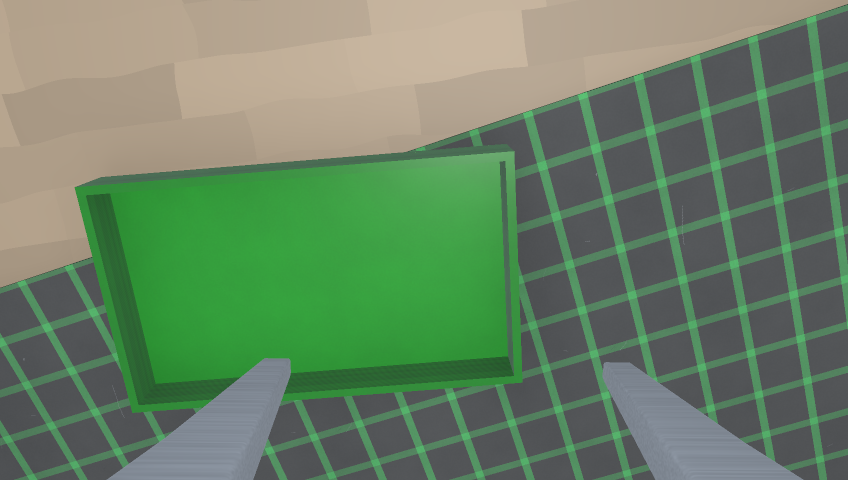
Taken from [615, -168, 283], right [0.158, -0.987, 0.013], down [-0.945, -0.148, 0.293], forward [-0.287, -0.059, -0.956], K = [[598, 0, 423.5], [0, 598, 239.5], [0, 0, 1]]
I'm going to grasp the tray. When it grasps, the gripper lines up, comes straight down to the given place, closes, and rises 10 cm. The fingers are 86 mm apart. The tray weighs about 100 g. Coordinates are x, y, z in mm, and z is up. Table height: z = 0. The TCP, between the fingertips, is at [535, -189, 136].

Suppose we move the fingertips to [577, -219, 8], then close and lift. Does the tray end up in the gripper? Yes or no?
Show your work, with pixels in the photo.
Open fingertips: [419, 158] and [604, 161]
Their height above the table: 8 mm
Way in: a finger hits the tray at [406, 159].
Answer: No

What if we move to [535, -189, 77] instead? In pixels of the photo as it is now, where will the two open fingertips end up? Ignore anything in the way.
[322, 286] and [555, 289]

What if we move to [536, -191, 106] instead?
[315, 318] and [581, 322]

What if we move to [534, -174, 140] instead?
[229, 370] and [551, 374]
